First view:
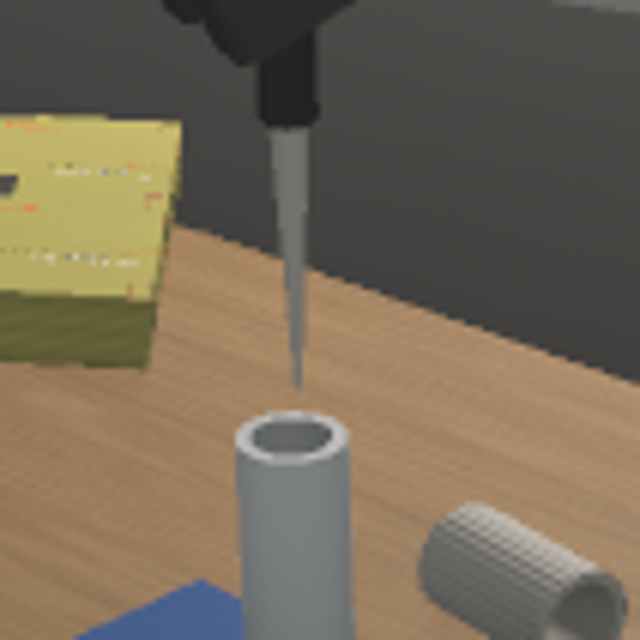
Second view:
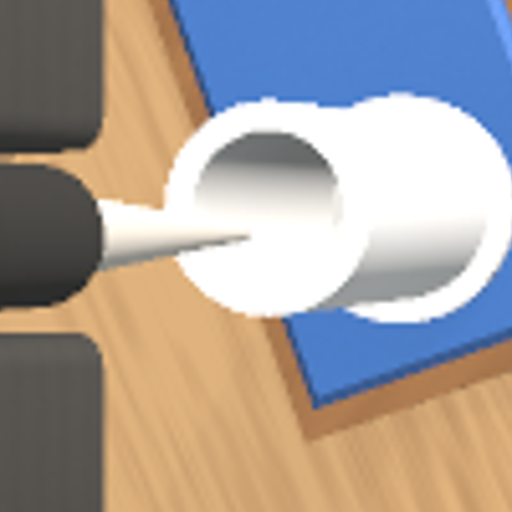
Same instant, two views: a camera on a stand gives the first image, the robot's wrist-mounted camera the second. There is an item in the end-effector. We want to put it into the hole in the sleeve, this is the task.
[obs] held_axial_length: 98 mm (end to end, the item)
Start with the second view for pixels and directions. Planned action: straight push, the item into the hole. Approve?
Yes. It's lined up and straight, so push it straight in.
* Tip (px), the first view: (298,388)
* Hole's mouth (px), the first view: (291,437)
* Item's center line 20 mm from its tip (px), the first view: (293,251)
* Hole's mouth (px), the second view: (267,208)
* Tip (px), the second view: (244,233)
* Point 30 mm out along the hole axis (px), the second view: (125,207)
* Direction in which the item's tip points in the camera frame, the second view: [0.37, -0.02, 0.93]
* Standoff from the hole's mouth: 0.008 m
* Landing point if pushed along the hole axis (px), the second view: (276,232)
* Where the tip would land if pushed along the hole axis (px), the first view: (300,441)
